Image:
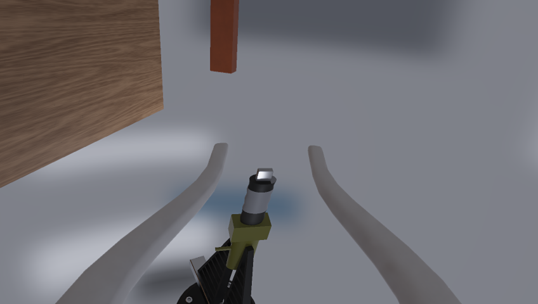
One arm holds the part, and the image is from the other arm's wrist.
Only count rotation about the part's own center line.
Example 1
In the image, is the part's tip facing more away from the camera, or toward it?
Toward
